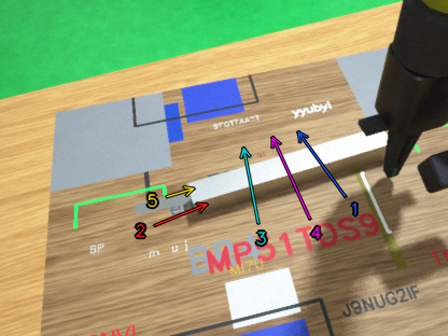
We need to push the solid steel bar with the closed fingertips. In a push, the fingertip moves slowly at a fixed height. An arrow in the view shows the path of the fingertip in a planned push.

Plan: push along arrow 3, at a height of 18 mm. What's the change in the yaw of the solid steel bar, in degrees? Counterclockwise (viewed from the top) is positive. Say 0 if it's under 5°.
-30
